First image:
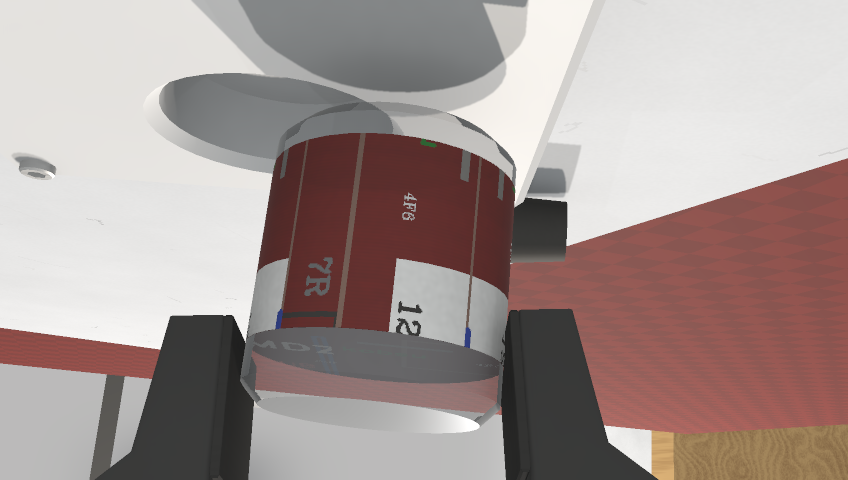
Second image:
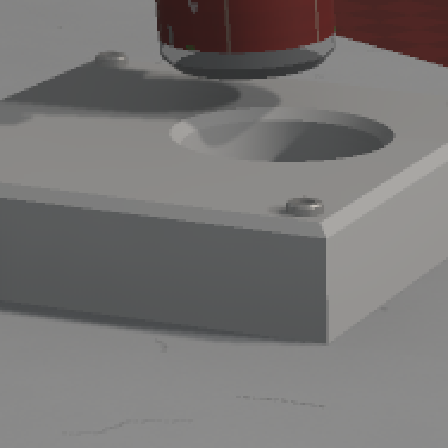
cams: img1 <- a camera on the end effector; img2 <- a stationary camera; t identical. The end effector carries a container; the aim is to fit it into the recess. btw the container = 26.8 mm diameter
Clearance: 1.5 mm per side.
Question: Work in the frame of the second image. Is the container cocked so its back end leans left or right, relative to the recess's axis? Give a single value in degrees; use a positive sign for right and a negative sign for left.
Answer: -3
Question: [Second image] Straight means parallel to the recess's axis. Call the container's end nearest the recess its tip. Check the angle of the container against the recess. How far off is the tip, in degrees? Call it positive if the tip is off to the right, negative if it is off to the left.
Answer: +3°
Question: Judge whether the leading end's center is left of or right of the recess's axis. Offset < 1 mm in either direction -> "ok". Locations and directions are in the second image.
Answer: left
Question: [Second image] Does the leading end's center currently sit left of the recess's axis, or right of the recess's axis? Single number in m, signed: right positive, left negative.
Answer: -0.0049
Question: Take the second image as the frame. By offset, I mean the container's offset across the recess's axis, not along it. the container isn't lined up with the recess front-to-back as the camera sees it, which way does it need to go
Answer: forward, toward the camera
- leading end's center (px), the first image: (398, 149)
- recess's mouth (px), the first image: (276, 131)
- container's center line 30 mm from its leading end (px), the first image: (368, 416)
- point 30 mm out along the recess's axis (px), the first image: (247, 364)
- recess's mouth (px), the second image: (282, 133)
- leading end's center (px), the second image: (249, 62)
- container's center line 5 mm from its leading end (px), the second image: (246, 30)
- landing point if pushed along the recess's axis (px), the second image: (249, 101)
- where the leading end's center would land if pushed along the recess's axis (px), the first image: (403, 99)
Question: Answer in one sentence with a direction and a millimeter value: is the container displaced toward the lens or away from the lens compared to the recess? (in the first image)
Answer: It is displaced 14.4 mm toward the lens.
